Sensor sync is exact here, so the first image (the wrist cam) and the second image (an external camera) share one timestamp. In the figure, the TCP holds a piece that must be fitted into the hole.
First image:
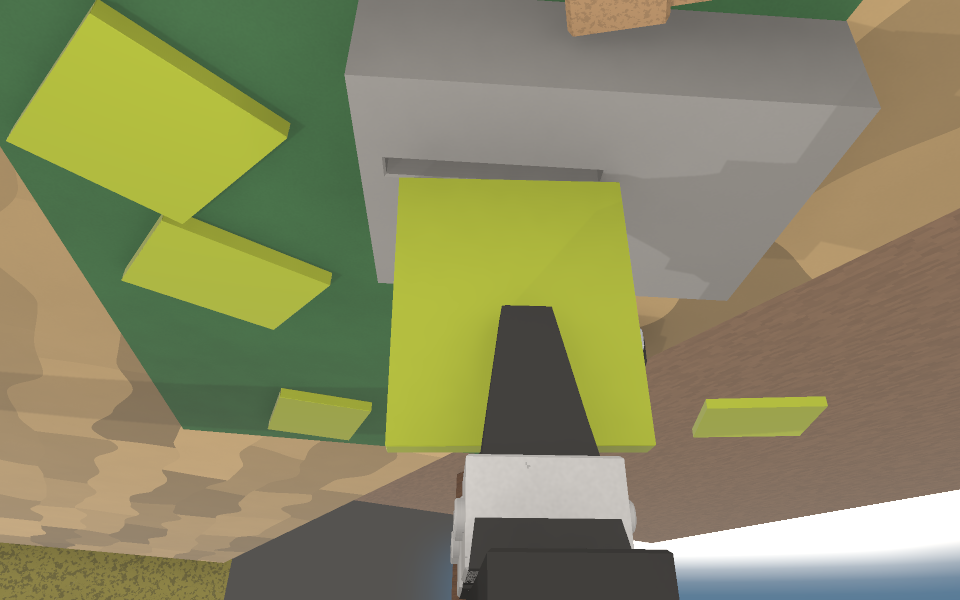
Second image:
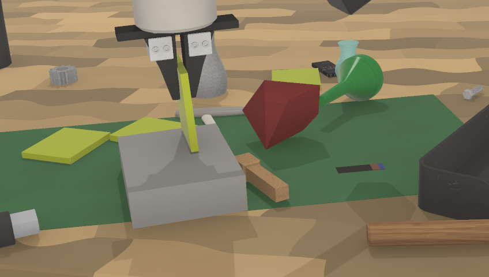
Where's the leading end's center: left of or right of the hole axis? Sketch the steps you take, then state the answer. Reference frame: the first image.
Leading end at [509, 186], hole at [493, 173]
Gap along the axis ≈ 3.7 mm
Pushed straight in, it lands at [509, 174]
Its miss has a component of 15.4 px right
Scale that way ≈ 4.12 px/mm
Offset = 15.4 / 4.12 = 3.7 mm
Answer: Right

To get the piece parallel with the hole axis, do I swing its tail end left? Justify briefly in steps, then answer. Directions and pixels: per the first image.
Leading end at [509, 186]
30 mm back along its center line: [514, 298]
If it were straight, that would be at [508, 294]
The difference has a component of 5.6 px right
At about 4.6 px/mm, that's 5.6 / 4.6 = 1.2 mm
Its tail end leans asin(1.2 / 30) = 2° that way, so its leading end points left
Answer: Yes

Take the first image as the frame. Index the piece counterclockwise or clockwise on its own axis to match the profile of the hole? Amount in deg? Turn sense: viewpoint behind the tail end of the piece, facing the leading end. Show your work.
Across its leading end, its midline runs from [399, 184] to [616, 188]
Matched to the hole, that would run from [399, 184] to [616, 188]
So it's rolled about 0°
Answer: 0 degrees

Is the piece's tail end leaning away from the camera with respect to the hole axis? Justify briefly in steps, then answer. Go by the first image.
If it were straight, the piece would be seen about 50° from end-on
It's seen about 54° from end-on
Its tail end leans 54 - 50 = 4° away from the camera, so its leading end points toward the camera
Answer: Yes
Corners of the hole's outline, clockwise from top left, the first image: [384, 158], [603, 171], [598, 187], [386, 175]
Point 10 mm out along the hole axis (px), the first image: [493, 206]
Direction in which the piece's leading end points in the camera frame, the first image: [-0.01, -0.89, 0.45]
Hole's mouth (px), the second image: [189, 141]
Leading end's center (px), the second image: [189, 138]
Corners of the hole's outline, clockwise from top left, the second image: [180, 130], [188, 129], [198, 152], [190, 153]
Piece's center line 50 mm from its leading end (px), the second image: [181, 79]
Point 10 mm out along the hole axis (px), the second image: [188, 129]
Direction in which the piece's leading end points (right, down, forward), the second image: [0.10, 0.91, 0.41]
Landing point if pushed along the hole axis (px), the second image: [190, 142]

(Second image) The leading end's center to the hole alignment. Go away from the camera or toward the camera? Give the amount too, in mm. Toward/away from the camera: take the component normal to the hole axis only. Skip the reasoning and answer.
Away, 3.7 mm
